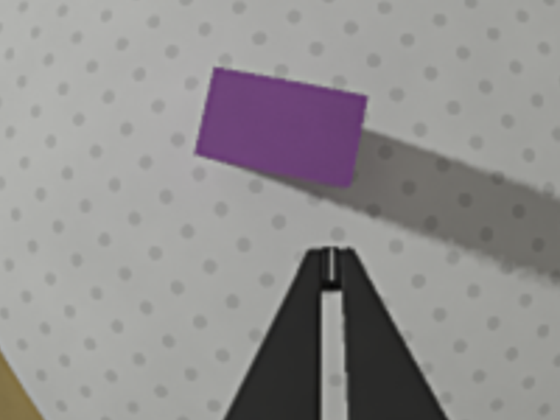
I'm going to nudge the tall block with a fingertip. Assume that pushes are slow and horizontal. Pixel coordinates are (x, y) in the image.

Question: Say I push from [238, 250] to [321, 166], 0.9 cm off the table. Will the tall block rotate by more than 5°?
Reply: Yes.
